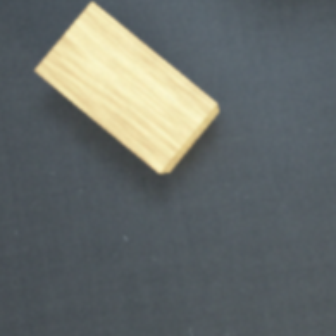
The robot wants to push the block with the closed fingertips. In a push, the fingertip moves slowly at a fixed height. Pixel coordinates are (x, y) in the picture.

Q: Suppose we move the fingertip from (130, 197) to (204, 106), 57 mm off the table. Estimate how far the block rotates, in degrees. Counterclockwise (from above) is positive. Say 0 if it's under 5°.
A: 49
